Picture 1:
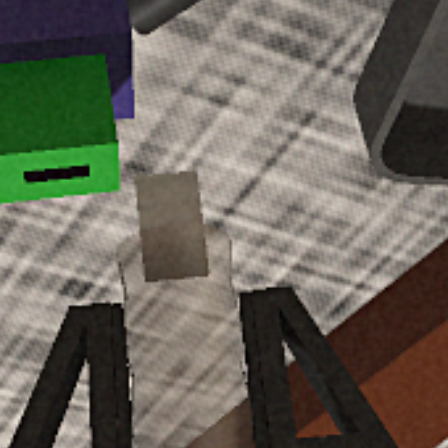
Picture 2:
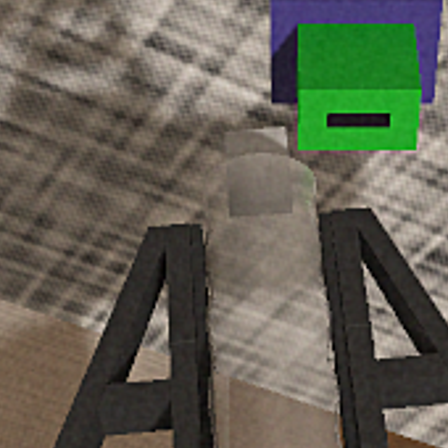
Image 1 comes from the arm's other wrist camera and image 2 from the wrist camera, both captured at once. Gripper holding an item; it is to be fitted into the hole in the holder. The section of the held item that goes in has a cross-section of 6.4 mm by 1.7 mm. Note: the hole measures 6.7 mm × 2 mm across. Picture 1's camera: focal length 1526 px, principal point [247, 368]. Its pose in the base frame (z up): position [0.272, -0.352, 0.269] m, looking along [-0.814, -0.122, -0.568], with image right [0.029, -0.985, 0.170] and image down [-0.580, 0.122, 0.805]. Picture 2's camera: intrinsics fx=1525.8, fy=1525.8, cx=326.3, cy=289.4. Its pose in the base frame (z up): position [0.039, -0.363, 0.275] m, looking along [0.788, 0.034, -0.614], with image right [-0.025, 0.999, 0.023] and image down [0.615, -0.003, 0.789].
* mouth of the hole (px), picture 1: [57, 174]
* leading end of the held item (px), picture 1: [166, 178]
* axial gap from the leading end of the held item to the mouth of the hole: 2.1 mm
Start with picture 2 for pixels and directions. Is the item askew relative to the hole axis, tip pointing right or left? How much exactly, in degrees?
left, 3°
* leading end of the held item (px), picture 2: [255, 135]
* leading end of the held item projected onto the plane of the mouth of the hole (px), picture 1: [163, 161]
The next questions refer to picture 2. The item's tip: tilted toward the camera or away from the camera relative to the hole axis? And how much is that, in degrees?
away, 1°
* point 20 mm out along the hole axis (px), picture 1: [79, 342]
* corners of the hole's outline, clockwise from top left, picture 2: [327, 113], [390, 113], [389, 128], [327, 128]
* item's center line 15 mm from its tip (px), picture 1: [179, 304]
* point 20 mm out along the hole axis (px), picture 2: [367, 251]
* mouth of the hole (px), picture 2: [358, 120]
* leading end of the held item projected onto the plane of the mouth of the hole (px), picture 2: [255, 122]
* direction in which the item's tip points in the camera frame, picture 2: [-0.08, -0.70, 0.71]
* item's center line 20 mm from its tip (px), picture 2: [264, 266]
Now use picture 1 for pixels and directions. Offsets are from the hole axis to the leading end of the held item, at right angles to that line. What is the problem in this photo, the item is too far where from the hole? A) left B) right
B
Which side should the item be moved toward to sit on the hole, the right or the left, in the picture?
left
